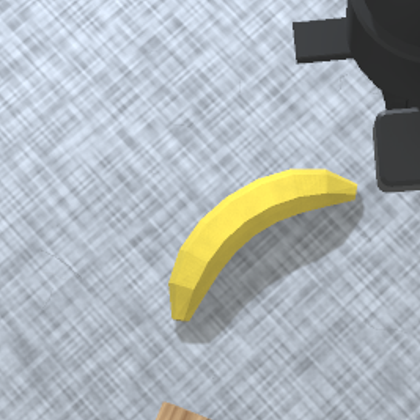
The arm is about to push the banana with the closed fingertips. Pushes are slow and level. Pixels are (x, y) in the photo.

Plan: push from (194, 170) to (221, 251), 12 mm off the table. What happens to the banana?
It slides, and turns counterclockwise by about 30° (seen from above).
